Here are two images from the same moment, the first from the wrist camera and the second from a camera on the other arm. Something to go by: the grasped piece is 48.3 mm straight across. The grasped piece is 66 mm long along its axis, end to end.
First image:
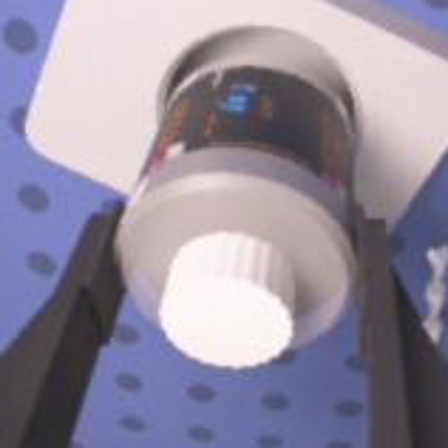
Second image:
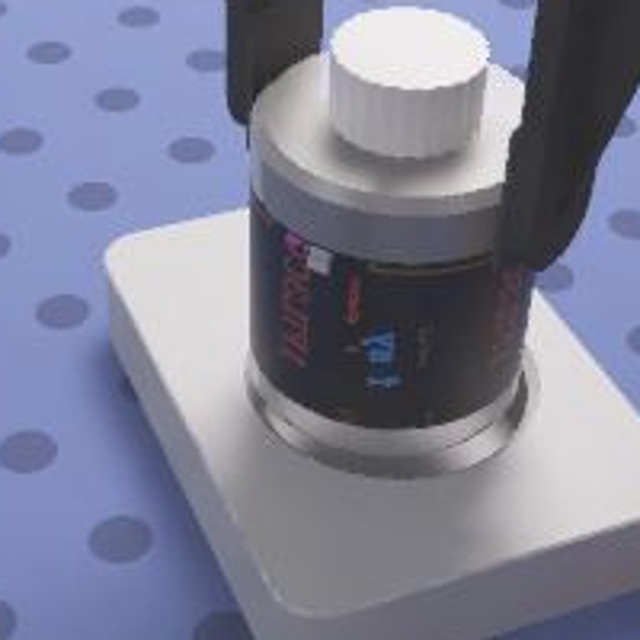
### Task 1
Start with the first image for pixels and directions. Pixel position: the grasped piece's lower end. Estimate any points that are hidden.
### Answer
(257, 137)
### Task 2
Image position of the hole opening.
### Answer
(258, 121)
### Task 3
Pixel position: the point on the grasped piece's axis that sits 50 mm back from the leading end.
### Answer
(234, 268)
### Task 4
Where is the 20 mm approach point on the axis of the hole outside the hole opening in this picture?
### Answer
(250, 165)
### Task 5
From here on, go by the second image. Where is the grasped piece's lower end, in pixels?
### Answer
(383, 368)
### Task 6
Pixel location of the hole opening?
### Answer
(392, 372)
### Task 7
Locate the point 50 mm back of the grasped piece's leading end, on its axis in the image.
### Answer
(403, 133)
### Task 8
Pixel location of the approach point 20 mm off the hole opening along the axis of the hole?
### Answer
(399, 286)
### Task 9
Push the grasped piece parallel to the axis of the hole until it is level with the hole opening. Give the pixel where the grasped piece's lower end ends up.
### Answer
(382, 380)
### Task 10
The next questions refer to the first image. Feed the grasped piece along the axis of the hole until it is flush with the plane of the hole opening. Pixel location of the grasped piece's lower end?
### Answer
(258, 131)
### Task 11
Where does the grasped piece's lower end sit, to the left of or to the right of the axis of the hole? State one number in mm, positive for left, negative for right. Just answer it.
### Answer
-0.5
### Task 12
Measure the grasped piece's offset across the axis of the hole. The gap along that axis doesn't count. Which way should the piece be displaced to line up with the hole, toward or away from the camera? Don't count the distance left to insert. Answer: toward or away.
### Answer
toward
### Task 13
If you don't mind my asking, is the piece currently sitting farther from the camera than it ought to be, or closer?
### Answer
farther
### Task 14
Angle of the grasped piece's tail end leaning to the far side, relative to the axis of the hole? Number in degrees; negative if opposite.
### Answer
0
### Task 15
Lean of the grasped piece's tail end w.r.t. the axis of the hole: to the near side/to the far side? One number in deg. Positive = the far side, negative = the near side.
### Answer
0
